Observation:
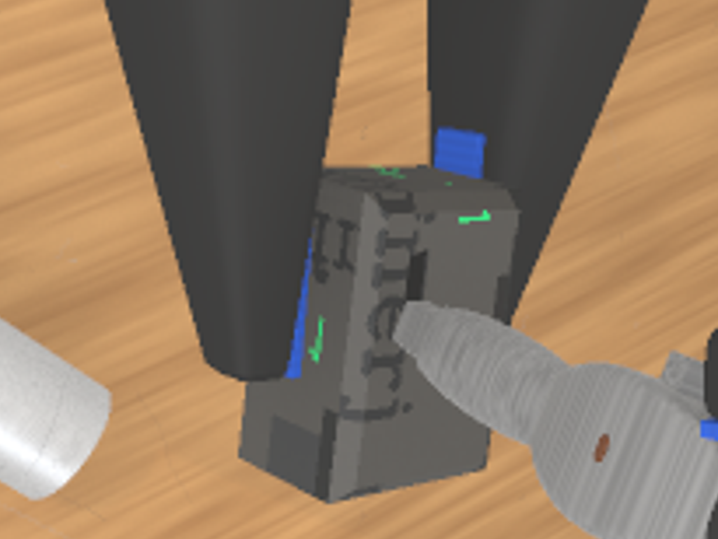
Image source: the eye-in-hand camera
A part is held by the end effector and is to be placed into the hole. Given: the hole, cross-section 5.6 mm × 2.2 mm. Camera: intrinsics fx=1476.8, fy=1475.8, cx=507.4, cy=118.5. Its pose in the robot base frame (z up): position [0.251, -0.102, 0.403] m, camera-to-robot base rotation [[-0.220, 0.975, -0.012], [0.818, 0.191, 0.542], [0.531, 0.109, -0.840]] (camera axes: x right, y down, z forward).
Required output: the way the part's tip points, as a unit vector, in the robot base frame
[-0.03, 0.04, -1.00]
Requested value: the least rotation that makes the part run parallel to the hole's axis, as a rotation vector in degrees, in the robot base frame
[-16, -2, 0]
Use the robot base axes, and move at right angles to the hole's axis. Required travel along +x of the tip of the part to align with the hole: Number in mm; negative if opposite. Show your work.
Move toward the bottom of the picture ≈ -4.1 mm, along [0.99, -0.16, 0.04]
Move to the far side ≈ -0.2 mm, along [0.17, 0.96, -0.24]
x: -4.1 × 0.99 + -0.2 × 0.17 = -4.1 mm
Final answer: -4.1
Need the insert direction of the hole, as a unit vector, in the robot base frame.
[0.00, -0.25, -0.97]
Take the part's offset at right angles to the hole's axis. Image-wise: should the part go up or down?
Up
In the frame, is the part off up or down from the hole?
down
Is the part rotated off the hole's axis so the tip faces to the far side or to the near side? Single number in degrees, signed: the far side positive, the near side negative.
16
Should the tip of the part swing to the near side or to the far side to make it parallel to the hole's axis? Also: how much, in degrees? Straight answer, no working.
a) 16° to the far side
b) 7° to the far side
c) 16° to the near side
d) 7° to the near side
c
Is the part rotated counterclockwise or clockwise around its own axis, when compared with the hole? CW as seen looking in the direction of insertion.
clockwise
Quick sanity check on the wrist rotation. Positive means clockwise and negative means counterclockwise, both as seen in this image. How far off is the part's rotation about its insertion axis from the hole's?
18°
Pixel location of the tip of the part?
(407, 322)
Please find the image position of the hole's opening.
(416, 279)
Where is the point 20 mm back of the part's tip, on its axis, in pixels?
(511, 383)
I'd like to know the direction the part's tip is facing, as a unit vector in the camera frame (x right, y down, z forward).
[-0.49, -0.13, 0.86]
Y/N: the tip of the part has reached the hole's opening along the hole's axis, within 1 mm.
yes
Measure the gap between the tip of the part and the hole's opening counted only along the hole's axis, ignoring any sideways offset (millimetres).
0.5 mm
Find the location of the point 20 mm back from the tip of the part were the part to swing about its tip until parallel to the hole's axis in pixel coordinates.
(564, 380)
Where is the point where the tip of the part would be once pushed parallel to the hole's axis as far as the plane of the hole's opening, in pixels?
(403, 320)
